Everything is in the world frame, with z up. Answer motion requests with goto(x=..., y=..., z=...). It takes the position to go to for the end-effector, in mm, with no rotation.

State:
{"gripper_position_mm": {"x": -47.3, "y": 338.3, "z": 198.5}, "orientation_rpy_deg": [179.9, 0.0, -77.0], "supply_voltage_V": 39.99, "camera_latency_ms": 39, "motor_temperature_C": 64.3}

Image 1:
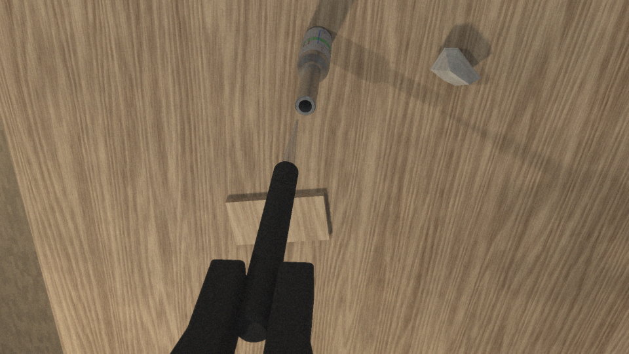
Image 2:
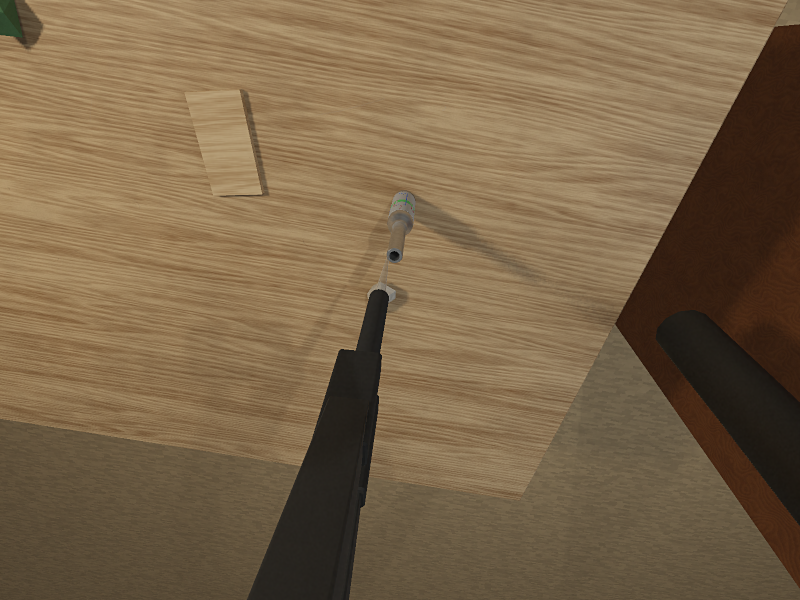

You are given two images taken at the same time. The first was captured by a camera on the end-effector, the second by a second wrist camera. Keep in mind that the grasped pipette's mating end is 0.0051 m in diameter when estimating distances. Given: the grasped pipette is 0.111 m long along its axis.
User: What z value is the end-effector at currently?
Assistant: 198.5

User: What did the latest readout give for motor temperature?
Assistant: 64.3 C
